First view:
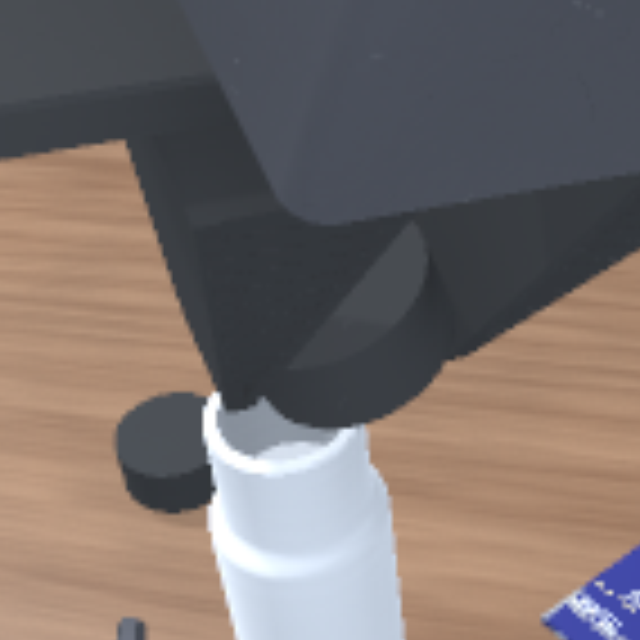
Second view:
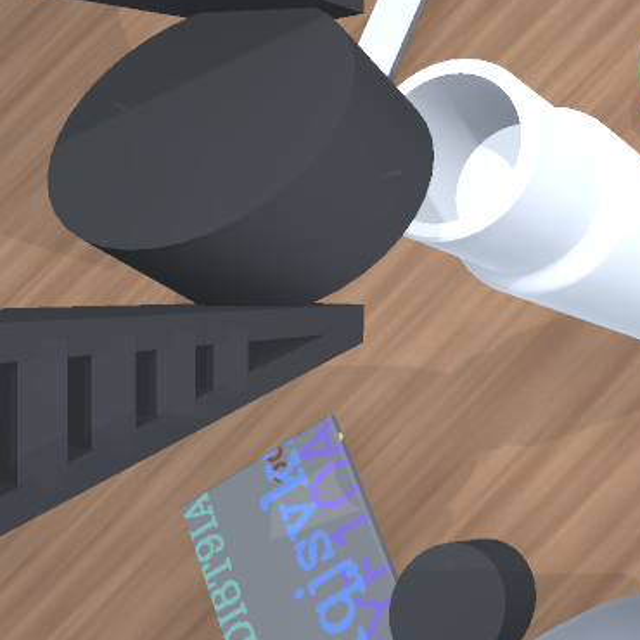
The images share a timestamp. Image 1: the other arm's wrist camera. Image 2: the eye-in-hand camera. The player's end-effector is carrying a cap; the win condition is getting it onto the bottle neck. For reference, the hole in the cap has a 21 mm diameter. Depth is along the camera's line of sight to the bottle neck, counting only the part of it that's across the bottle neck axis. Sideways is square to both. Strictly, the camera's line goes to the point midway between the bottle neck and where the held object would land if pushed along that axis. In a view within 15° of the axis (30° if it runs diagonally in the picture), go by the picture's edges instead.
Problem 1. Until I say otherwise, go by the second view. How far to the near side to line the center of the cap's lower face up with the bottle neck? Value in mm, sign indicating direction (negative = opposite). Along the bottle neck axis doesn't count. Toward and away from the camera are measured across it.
1.5
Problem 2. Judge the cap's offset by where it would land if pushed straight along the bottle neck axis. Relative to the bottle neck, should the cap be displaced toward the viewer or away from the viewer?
Toward the viewer
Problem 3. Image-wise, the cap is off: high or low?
Low
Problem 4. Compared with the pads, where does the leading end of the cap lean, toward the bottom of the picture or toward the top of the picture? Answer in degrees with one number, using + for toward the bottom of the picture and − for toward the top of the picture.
28
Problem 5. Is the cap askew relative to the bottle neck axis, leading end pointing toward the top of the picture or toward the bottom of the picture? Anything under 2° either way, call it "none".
down
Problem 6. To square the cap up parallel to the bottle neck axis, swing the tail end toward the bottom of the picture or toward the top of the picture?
down
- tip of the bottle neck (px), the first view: (282, 412)
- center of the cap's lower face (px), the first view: (355, 345)
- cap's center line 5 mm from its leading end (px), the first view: (341, 318)
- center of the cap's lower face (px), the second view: (303, 194)
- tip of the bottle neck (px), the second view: (446, 147)
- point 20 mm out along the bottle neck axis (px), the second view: (294, 61)
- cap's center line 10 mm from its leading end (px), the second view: (218, 126)
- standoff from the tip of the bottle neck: 11.1 mm
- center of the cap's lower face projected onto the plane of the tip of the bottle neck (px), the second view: (387, 227)
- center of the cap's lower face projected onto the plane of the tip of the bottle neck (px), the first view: (363, 411)
